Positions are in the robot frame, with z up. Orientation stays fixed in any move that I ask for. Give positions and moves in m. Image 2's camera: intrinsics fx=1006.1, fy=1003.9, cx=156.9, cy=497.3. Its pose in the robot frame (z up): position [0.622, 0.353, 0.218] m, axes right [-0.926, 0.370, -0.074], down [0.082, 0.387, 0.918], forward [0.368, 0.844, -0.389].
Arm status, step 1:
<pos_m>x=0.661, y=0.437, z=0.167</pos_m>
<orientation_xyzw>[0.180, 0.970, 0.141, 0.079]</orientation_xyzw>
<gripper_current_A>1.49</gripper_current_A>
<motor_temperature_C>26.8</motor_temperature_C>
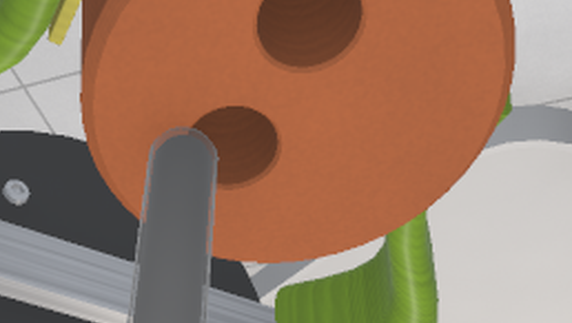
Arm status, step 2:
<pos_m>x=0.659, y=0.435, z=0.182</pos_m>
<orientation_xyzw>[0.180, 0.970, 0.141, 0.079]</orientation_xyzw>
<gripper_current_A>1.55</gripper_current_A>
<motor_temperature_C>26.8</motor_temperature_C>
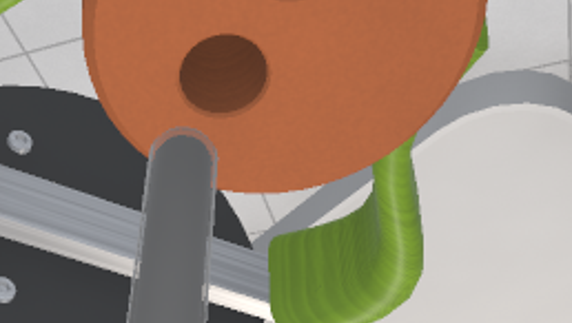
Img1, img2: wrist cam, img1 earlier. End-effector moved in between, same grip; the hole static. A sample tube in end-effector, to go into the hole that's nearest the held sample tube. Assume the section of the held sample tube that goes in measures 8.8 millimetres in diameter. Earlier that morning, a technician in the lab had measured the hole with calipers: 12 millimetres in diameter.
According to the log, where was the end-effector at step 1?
x=0.661, y=0.437, z=0.167
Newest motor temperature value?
26.8 C
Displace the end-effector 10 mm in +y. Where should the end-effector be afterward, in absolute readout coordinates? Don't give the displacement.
x=0.659, y=0.445, z=0.182
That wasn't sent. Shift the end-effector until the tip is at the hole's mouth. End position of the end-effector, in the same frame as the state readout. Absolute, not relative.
x=0.656, y=0.439, z=0.166
